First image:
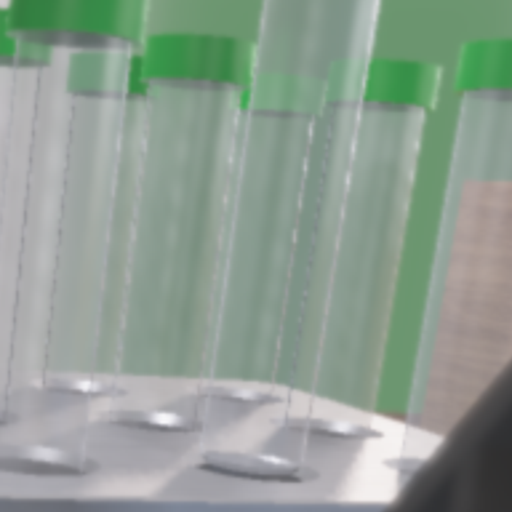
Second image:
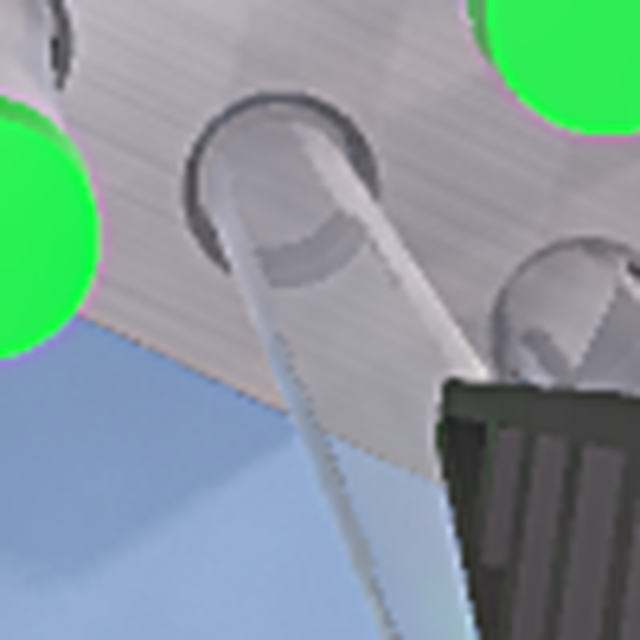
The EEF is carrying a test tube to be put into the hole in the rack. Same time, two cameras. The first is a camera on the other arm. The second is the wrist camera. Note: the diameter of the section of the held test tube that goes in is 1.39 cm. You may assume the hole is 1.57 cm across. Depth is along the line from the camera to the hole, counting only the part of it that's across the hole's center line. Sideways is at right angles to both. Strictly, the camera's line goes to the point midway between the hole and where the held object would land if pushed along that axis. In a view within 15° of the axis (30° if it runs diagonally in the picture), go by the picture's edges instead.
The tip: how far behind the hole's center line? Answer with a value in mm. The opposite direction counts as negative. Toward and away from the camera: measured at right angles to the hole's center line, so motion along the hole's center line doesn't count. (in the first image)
-0.2
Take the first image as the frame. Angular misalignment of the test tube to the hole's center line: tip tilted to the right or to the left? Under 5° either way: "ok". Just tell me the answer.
ok
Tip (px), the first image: [249, 464]
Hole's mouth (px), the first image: [250, 466]
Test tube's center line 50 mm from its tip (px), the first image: [308, 85]
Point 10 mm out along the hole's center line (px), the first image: [260, 394]
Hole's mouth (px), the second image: [281, 190]
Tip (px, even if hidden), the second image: [279, 191]
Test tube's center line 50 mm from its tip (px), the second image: [386, 395]
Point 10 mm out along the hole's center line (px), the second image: [297, 222]
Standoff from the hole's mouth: 0.2 mm
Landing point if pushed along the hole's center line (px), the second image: [278, 190]
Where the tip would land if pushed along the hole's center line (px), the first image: [249, 466]
